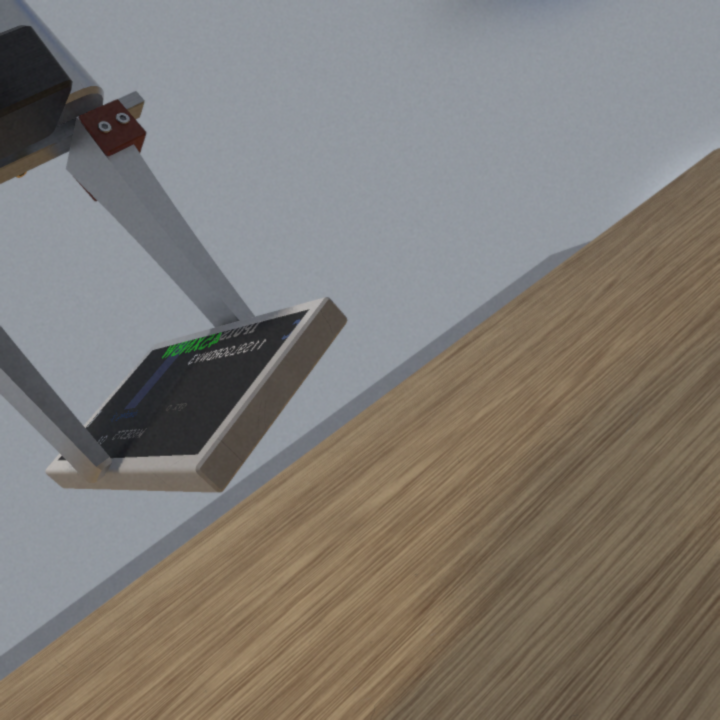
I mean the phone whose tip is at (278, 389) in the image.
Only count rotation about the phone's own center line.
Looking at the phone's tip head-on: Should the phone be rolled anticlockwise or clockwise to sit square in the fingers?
Clockwise
